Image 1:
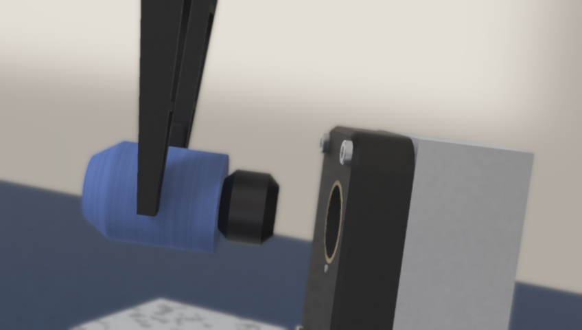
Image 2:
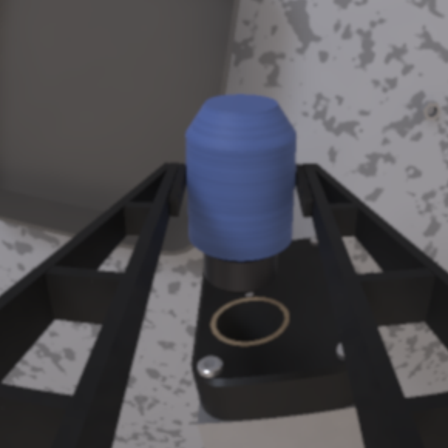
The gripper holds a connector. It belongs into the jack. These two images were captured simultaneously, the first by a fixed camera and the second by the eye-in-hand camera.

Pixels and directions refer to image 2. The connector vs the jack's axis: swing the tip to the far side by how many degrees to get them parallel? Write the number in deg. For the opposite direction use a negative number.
-1

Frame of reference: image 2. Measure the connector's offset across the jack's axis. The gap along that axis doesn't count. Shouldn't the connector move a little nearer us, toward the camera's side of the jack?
No

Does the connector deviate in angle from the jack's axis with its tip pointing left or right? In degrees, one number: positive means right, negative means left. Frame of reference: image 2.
-8

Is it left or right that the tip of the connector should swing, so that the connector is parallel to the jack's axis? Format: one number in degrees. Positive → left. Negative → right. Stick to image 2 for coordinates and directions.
-8
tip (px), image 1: [276, 210]
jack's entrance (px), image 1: [333, 221]
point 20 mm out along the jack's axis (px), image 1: [255, 213]
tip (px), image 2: [240, 279]
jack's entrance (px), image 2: [250, 320]
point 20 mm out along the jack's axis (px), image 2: [240, 260]
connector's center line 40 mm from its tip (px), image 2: [241, 134]
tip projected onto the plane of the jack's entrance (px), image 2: [247, 323]
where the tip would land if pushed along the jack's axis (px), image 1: [334, 217]

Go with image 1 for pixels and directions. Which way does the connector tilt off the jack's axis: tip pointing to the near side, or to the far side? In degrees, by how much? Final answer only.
near side, 8 degrees
